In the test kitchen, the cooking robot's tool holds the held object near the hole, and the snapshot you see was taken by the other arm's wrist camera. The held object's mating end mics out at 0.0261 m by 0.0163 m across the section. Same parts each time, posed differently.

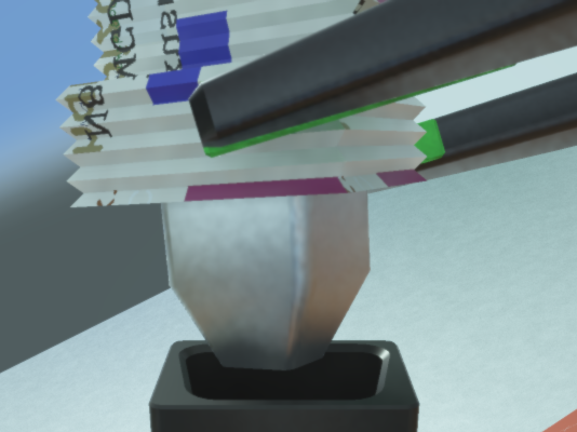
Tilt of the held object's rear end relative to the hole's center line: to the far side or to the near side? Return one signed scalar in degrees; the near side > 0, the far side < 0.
-8

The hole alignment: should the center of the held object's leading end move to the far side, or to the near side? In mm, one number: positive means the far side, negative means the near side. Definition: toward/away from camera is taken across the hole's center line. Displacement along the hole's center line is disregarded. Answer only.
0.1

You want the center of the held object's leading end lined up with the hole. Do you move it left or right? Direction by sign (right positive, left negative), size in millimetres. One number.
2.2

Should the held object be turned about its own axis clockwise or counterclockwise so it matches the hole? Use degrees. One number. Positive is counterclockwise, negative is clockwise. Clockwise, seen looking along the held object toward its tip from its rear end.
26

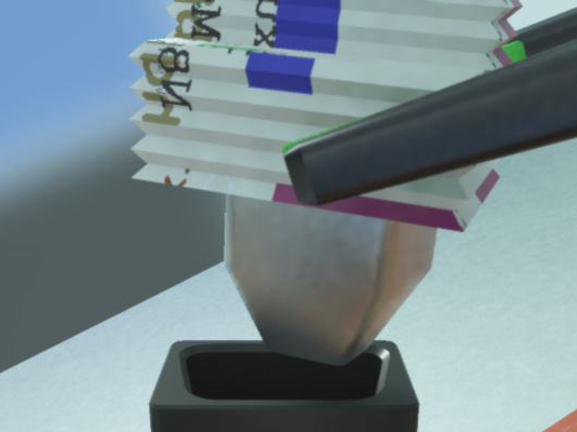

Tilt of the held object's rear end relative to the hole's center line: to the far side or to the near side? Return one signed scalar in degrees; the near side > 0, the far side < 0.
4

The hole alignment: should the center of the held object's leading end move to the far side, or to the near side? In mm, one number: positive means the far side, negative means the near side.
2.2

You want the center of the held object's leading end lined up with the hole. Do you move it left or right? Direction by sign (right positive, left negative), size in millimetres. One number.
-4.0

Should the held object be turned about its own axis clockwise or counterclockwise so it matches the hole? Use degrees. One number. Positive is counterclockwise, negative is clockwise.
21

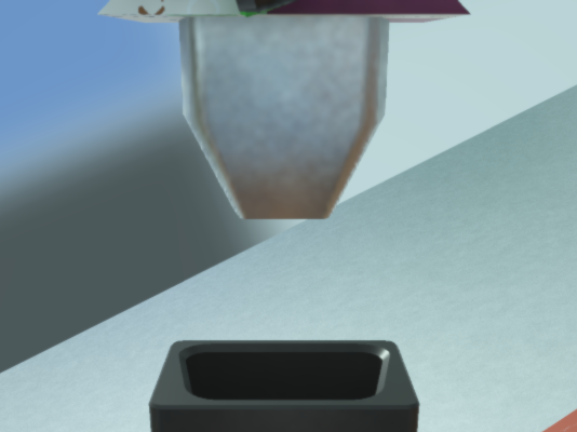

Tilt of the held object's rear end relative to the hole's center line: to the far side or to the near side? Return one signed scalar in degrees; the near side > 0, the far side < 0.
0

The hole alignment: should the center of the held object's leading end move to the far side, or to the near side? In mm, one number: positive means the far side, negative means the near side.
0.0

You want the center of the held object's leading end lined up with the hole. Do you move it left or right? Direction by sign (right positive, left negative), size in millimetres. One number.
0.0

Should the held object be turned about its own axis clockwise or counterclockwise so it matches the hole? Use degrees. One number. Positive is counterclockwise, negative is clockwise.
0

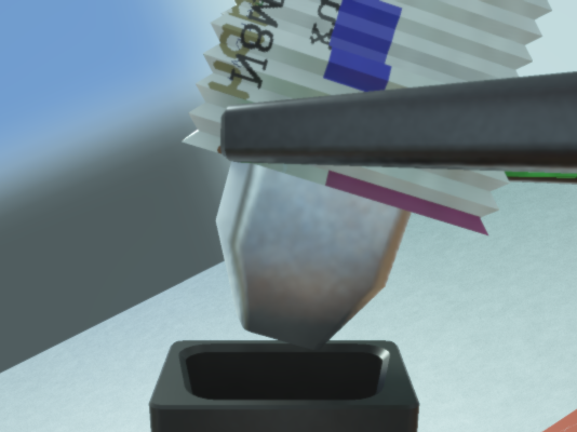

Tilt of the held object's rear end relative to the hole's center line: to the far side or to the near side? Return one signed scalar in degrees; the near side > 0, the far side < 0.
-2

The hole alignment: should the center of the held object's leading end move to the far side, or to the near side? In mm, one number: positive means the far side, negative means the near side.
-4.5

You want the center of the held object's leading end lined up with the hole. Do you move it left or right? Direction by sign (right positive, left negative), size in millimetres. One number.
0.4

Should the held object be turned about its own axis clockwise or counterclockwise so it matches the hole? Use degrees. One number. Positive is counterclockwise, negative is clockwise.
-1
